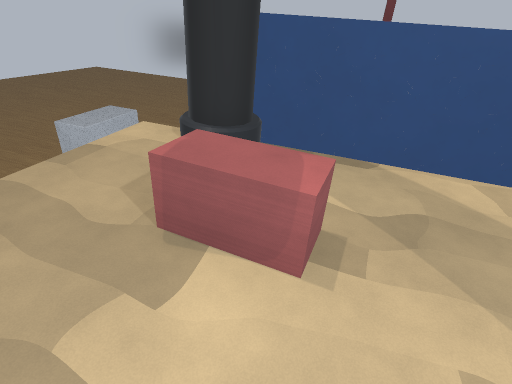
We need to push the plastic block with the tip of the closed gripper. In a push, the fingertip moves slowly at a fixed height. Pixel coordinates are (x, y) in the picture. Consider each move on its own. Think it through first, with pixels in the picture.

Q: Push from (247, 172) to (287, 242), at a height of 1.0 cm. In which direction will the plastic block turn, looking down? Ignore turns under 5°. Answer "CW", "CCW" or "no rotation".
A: Center of mass: (242, 194)
Looking along the push, its line passes 1.8 cm left of the center of mass.
Pushing on the left turns it clockwise.
Answer: CW

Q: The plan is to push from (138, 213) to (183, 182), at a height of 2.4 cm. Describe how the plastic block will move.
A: Center of mass: (242, 194)
Looking along the push, its line passes 3.8 cm left of the center of mass.
Pushing on the left turns it clockwise.
Answer: It slides, and turns clockwise by about 20° (seen from above).

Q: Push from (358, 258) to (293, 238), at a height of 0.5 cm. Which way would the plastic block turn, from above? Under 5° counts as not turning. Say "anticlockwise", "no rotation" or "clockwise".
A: Center of mass: (242, 194)
The line of the push goes through the center of mass.
That leaves almost no lever to turn it.
Answer: no rotation

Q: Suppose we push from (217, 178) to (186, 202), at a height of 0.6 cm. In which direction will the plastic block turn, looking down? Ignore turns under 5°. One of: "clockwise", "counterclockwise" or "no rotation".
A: Center of mass: (242, 194)
Looking along the push, its line passes 4.0 cm right of the center of mass.
Pushing on the right turns it counterclockwise.
Answer: counterclockwise

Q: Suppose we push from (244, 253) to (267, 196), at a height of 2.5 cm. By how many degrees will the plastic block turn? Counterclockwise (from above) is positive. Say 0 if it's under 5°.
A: Center of mass: (242, 194)
Looking along the push, its line passes 1.4 cm right of the center of mass.
Pushing on the right turns it counterclockwise.
Answer: 28
